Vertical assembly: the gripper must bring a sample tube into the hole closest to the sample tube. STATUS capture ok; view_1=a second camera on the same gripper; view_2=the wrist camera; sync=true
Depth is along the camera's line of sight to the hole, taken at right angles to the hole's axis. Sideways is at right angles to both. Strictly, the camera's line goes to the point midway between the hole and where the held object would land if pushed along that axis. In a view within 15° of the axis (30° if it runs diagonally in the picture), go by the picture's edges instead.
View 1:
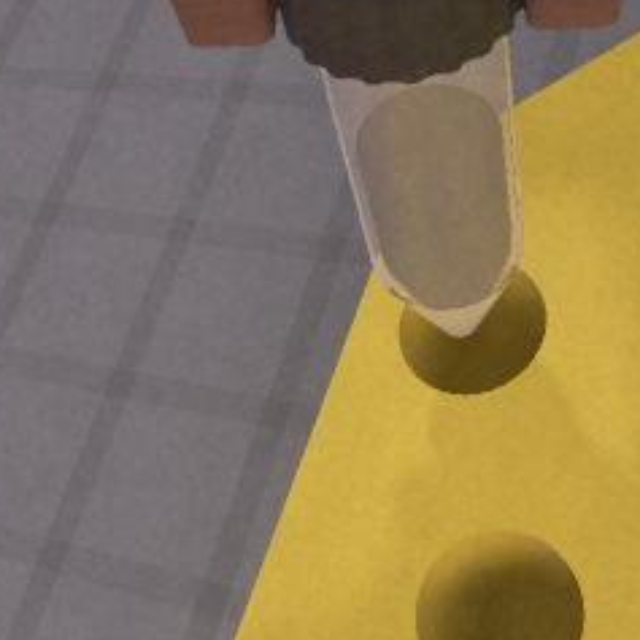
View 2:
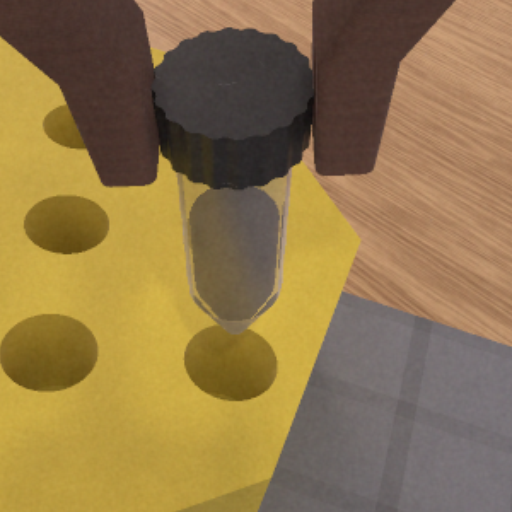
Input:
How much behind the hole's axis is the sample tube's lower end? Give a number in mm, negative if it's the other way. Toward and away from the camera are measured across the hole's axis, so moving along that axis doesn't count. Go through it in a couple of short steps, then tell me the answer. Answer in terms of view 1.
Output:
View 1: tip at (460, 322), hole at (471, 324)
View 2: tip at (235, 325), hole at (231, 361)
Let g be the gap along the axis, d the offset away from view 1's camera, and s the offset to the right in view 1
s ≈ -1.4 mm
In view 1 it looks 1.1 mm out along the axis: 0.48 g + 0.88 d + 0.01 s = 1.1
In view 2 it looks 9.0 mm out along the axis: 0.6 g - 0.66 d - 0.45 s = 9.0
Solving: g = 9.6 mm, d = -4.0 mm
=> -4.0

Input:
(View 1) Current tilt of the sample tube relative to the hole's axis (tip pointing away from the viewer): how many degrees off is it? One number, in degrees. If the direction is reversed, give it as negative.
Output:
-3

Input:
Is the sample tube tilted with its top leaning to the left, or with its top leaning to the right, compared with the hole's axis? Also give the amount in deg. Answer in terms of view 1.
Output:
right, 11°

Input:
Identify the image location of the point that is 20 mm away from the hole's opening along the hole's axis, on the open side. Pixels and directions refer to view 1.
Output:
(439, 267)

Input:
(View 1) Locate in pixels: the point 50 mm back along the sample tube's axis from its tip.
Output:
(420, 92)

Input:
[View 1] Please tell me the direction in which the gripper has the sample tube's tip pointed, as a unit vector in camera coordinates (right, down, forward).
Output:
[0.17, 0.57, 0.80]

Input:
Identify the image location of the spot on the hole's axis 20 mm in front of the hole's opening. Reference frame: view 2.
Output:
(243, 312)

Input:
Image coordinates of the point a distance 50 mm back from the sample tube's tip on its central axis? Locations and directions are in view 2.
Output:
(234, 189)

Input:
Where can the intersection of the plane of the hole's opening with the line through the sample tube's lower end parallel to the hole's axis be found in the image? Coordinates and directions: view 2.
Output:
(229, 348)

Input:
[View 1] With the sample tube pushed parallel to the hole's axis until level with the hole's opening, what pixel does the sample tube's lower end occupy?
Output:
(474, 347)

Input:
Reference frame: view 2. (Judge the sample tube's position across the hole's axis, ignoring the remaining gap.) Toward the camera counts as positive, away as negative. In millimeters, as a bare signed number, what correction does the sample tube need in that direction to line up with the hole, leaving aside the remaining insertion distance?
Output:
4.0

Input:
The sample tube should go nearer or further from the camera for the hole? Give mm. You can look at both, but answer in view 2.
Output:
Nearer, 4.0 mm.
